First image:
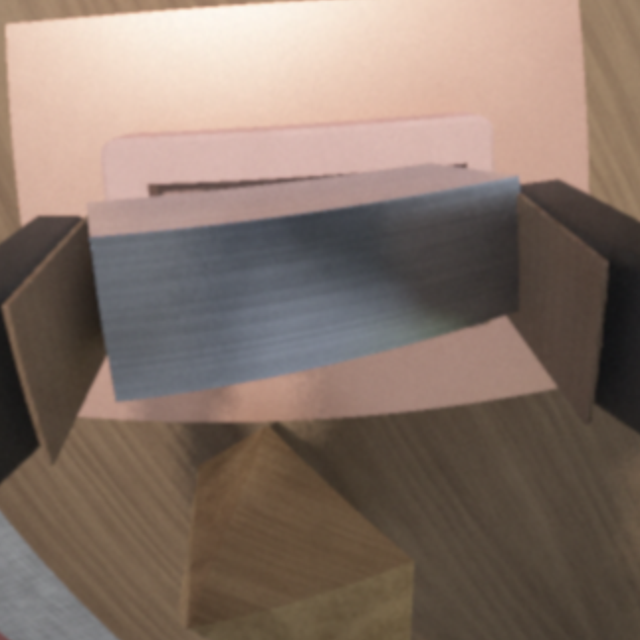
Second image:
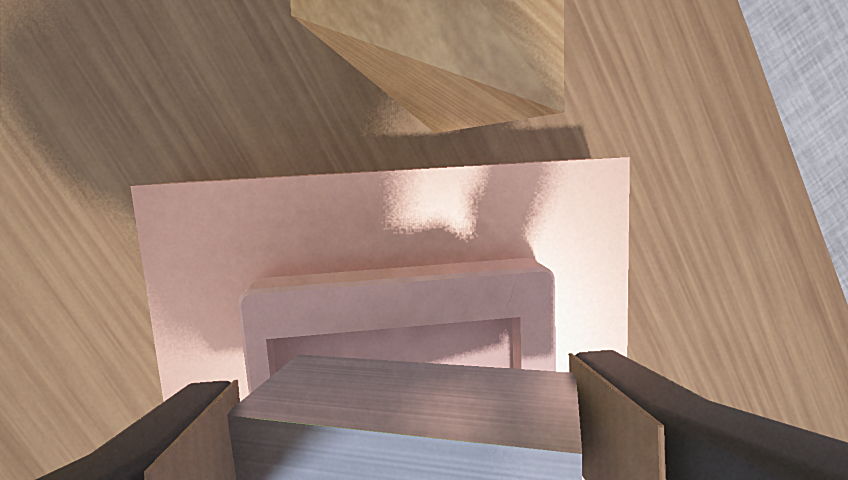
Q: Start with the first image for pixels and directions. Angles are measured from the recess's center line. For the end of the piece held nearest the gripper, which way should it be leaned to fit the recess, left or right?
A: left
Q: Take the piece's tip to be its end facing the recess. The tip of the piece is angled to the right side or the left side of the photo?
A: It is angled to the left side.
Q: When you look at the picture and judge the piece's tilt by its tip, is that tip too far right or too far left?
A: The tip is too far left.
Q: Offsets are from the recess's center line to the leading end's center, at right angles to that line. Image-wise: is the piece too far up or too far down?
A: Too far up
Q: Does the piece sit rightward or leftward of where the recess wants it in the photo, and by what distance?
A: Leftward, 5 mm
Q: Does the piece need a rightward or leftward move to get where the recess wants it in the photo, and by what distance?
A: Rightward, 5 mm
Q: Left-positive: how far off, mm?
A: 5 mm
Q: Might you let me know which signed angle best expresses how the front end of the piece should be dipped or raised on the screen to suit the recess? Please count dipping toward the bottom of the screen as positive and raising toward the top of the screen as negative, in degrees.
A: -3°
